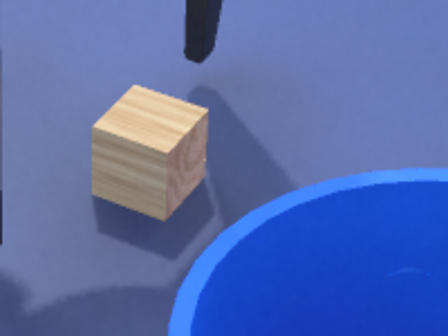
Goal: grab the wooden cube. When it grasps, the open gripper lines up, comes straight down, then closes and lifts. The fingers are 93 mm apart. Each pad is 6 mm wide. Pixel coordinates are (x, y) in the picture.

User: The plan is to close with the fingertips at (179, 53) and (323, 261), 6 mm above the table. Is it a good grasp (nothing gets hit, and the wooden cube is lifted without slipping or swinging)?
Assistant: No
